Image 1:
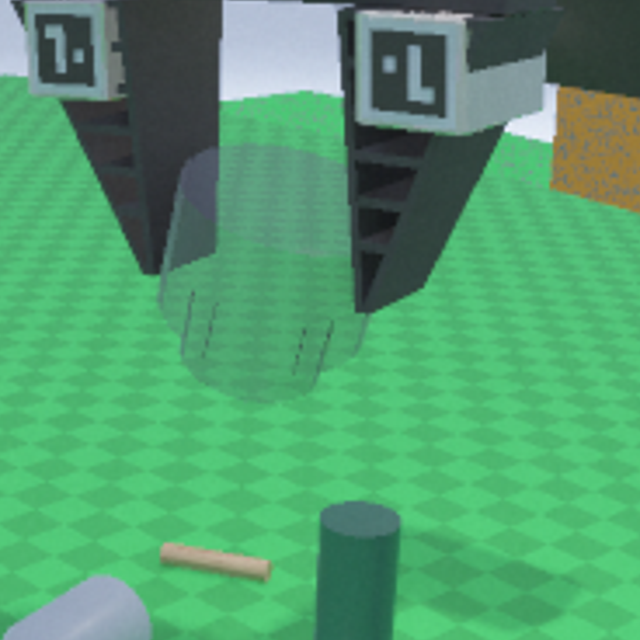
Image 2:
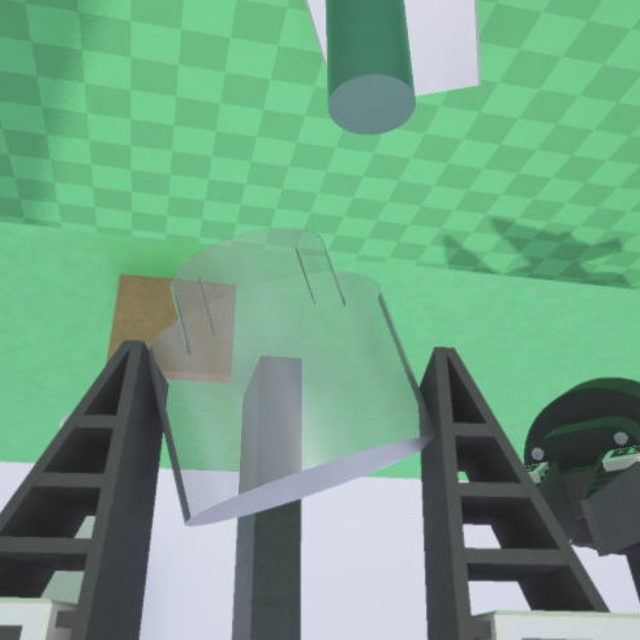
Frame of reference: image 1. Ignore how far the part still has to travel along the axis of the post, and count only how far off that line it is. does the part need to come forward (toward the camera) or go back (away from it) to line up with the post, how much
forward, 5.0 mm

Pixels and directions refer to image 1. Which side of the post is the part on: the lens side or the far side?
the far side

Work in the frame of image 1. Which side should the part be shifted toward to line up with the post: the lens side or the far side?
the lens side

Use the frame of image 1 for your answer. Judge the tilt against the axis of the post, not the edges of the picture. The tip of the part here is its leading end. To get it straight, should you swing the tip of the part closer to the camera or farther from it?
closer

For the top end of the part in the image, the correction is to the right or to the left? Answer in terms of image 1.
left

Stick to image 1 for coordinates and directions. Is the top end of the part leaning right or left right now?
Right

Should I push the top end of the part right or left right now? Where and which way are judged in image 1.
Left

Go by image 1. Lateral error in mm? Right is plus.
-20.5 mm
